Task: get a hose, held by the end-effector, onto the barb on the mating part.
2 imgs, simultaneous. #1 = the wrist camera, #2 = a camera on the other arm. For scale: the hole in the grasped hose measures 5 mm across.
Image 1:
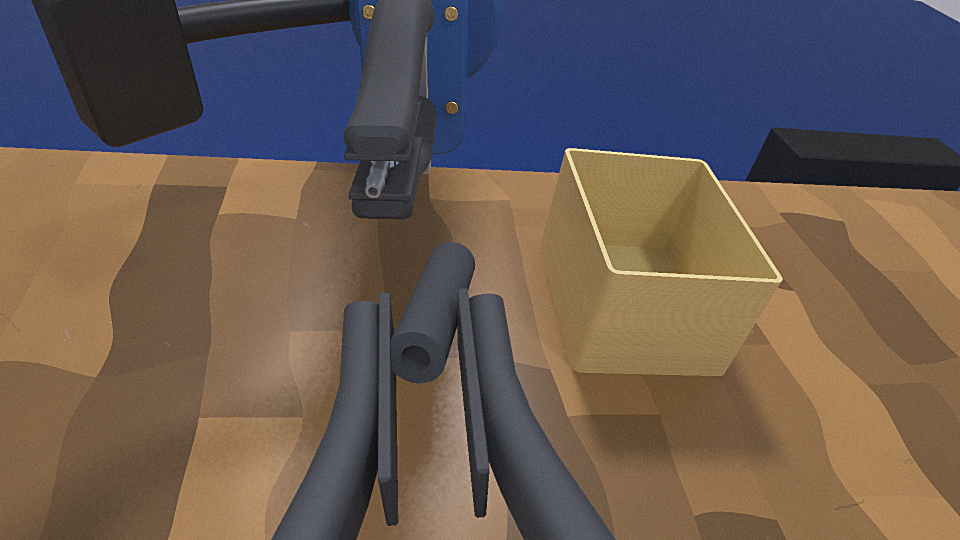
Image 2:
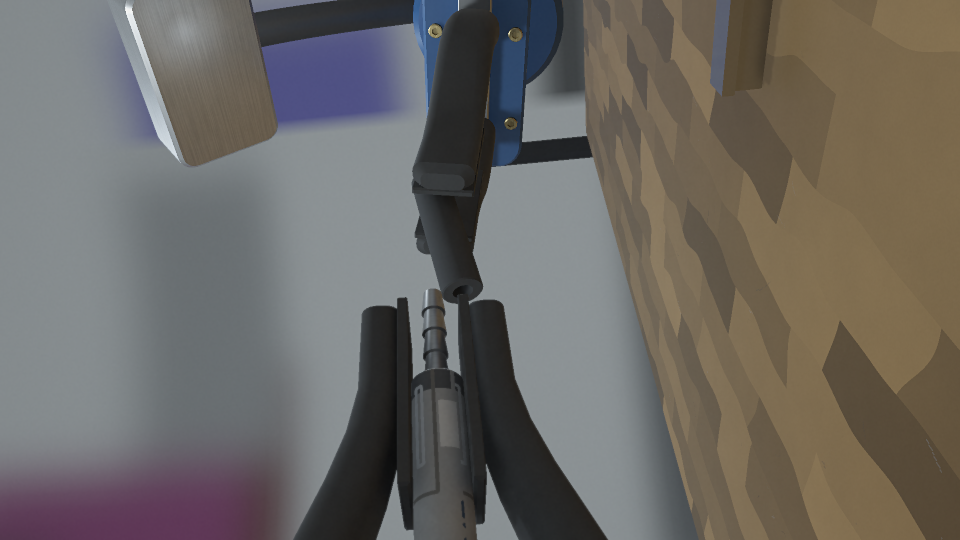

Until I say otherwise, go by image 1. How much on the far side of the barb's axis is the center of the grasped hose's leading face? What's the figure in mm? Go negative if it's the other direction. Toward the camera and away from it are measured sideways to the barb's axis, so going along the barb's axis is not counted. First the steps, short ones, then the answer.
Image 1: leading end at (452, 262), barb at (372, 191)
Image 2: leading end at (462, 291), barb at (432, 294)
Let g be the gap along the axis, d the offset away from image 1's camera, and s the offset to the right in image 1
s ≈ 20.8 mm
In image 1 it looks 9.8 mm out along the axis: 0.5 g + 0.86 d - 0.12 s = 9.8
In image 2 it looks 0.3 mm out along the axis: 0.74 g + 0.13 d - 0.67 s = 0.3
Solving: g = 18.6 mm, d = 3.5 mm
=> 3.5
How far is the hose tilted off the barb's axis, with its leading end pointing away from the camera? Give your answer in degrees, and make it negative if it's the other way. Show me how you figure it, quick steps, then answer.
If it were straight, the hose would be seen about 35° from end-on
It's seen about 27° from end-on
Its tail end leans 35 - 27 = 8° closer to the camera, so its leading end points farther from the camera
=> 8
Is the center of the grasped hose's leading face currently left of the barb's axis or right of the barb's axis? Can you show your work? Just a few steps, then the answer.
Leading end at (452, 262), barb at (372, 191)
Gap along the axis ≈ 18.6 mm
Pushed straight on, it lands at (455, 219)
Its miss has a component of 86.4 px right
Scale that way ≈ 4.16 px/mm
Offset = 86.4 / 4.16 = 20.8 mm
=> Right
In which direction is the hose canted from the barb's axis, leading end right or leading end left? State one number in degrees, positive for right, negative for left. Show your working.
Leading end at (452, 262)
30 mm back along its center line: (425, 332)
If it were straight, that would be at (445, 356)
The difference has a component of 24.9 px left
At about 5.5 px/mm, that's 24.9 / 5.5 = 4.5 mm
Its tail end leans asin(4.5 / 30) = 9° that way, so its leading end points right
=> 9
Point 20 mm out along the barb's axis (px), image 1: (359, 236)
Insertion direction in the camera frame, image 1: [0.01, -0.58, 0.81]
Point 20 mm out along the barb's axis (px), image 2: (428, 227)
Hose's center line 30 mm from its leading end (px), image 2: (436, 203)
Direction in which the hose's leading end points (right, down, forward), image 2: [0.25, 0.77, -0.59]
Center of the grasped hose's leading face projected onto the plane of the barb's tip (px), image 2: (469, 353)
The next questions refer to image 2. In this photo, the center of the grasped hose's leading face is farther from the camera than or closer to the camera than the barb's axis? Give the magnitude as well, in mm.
Farther, 20.0 mm
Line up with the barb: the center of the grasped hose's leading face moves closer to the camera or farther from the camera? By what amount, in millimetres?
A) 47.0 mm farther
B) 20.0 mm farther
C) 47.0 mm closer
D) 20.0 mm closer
D
